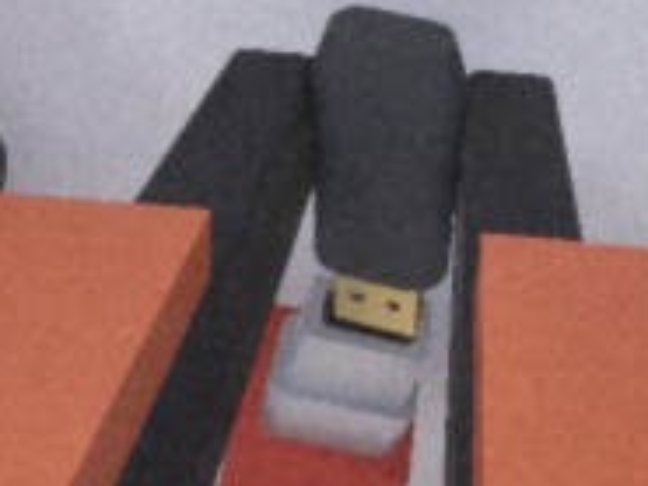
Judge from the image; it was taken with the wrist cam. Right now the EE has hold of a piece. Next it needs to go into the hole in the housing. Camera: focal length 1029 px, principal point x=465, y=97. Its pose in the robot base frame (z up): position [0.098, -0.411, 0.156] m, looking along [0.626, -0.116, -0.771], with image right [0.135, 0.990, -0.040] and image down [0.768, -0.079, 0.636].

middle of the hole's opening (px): x=369, y=317
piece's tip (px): x=378, y=315
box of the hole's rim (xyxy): [327, 294, 410, 339]
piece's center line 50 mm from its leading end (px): x=391, y=35
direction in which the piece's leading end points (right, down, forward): [-0.08, 0.77, 0.63]
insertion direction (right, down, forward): [-0.31, 0.72, 0.61]
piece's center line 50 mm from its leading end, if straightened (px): x=492, y=56
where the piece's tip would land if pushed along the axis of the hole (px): x=363, y=349
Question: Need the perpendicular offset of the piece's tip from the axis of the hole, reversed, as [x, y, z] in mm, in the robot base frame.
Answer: [0.1, 0.2, -6.1]
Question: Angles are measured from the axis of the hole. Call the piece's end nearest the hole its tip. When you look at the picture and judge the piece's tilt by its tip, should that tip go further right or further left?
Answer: The tip should go further left.
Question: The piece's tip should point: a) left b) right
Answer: a
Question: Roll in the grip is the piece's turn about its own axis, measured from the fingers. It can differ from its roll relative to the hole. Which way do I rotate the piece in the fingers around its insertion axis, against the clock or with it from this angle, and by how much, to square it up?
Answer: Against the clock, 12°
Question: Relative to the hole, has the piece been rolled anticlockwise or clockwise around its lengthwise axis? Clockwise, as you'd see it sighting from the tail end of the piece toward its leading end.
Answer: clockwise
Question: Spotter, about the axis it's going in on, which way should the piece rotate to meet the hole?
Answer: Counterclockwise
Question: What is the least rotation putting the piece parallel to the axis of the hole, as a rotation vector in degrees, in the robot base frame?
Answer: [0, 0, -13]
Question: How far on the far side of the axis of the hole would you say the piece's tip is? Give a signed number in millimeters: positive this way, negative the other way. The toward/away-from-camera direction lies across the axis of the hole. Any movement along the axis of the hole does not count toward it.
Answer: -6
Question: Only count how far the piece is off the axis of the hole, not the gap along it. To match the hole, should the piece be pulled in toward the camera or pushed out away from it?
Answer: Pushed out
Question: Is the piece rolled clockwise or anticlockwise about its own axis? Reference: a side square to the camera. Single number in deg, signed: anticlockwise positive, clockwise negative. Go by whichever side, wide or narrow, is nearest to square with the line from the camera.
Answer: -16
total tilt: 13 degrees
